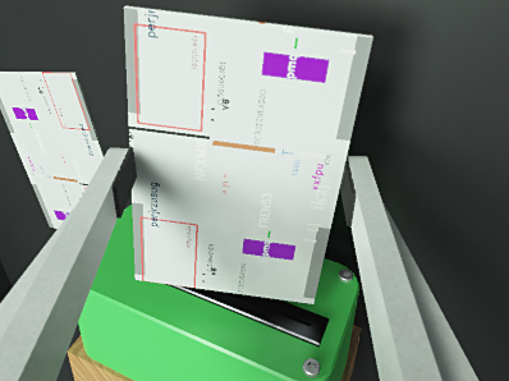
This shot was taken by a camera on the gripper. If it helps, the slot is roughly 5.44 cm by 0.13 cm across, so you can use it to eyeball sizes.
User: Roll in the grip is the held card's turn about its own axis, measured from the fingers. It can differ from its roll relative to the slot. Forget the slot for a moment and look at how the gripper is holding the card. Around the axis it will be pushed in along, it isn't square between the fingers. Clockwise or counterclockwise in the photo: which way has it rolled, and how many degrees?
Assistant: clockwise, 4 degrees
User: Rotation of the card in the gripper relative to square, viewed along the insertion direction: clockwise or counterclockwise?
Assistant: Clockwise
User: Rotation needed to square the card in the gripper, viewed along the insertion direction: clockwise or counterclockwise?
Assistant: Counterclockwise
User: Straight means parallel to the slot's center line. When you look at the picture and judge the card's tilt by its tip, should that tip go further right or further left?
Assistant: The tip should go further right.
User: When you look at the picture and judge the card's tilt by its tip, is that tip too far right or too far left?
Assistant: The tip is too far left.
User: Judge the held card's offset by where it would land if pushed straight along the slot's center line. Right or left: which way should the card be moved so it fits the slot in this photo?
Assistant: right
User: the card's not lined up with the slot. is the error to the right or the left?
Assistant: to the left
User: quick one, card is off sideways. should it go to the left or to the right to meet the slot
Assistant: to the right
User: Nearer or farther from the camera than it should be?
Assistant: nearer
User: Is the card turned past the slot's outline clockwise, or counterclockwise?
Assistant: counterclockwise
